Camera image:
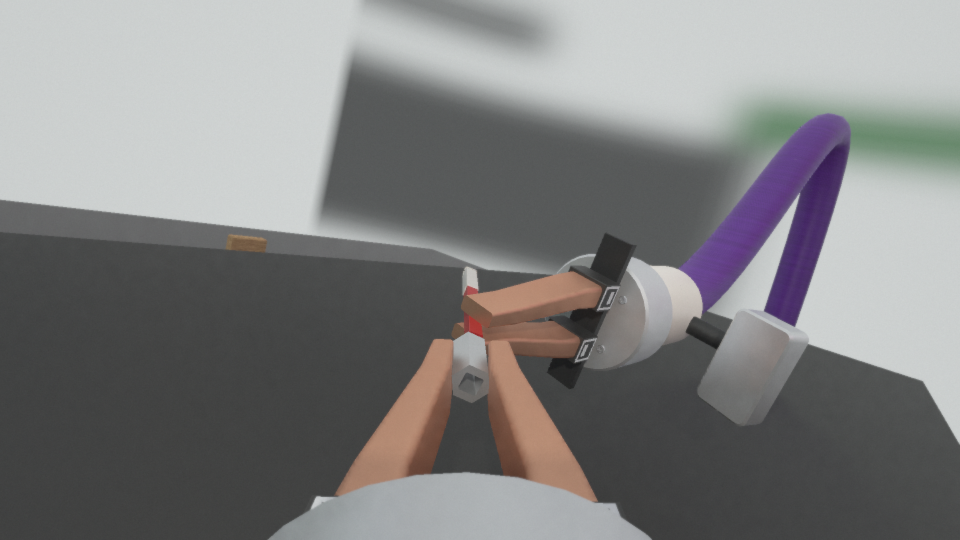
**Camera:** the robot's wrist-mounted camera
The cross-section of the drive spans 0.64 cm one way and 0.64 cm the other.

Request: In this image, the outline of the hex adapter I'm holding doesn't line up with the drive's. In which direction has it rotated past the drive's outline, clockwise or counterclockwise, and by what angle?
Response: Clockwise, 5°.
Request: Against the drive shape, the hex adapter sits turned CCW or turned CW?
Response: CW
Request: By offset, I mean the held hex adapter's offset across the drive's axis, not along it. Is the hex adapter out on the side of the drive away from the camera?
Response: No
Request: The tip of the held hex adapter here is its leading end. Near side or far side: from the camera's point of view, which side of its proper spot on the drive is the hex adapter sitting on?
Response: Near side
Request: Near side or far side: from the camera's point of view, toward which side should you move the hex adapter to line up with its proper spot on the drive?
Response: Far side
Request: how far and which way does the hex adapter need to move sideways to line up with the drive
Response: 2.0 mm right
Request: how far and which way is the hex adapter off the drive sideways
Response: 2.0 mm left
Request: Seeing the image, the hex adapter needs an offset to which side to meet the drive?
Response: The right
